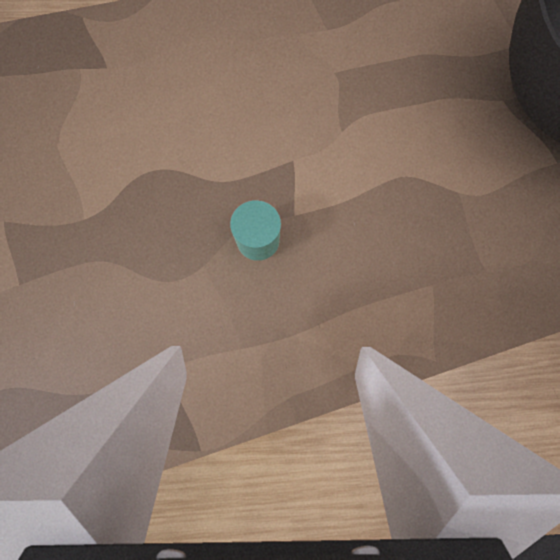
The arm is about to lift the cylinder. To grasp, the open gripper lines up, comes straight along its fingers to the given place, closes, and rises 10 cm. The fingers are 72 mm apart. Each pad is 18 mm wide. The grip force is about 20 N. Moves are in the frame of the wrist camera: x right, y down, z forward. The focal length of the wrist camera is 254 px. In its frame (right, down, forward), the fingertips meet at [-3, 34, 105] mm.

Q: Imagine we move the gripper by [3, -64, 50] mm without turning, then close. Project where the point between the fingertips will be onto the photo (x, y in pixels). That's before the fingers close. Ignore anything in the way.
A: [280, 229]

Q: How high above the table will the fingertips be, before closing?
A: 11 mm

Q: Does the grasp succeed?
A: Yes.
